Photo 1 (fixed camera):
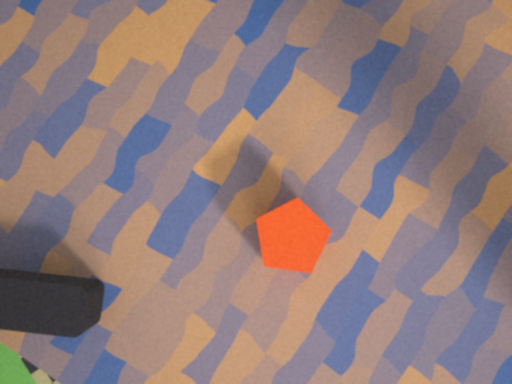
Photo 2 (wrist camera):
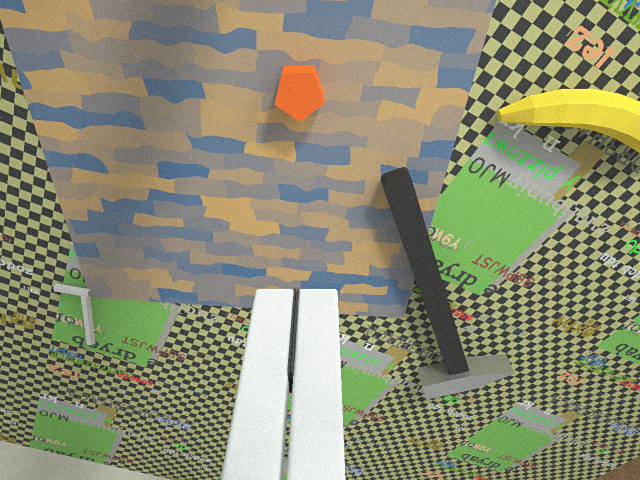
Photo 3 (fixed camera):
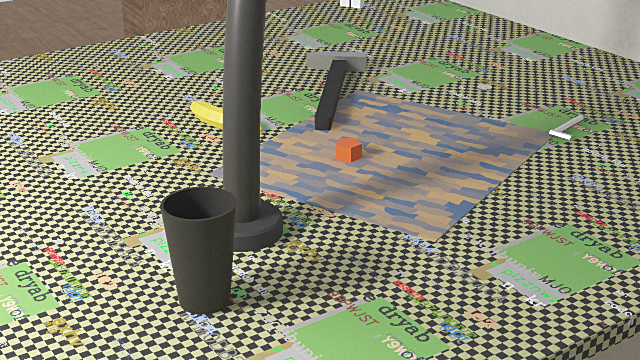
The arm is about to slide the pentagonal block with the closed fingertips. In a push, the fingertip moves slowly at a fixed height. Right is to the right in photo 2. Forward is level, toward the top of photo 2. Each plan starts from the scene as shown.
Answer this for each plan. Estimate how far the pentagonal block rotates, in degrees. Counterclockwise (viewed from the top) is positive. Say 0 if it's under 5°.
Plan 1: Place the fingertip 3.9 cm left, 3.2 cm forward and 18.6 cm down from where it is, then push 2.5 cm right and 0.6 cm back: -30
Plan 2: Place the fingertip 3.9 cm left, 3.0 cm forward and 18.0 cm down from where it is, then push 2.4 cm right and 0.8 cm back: 0
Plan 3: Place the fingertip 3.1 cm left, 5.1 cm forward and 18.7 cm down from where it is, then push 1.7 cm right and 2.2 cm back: 0
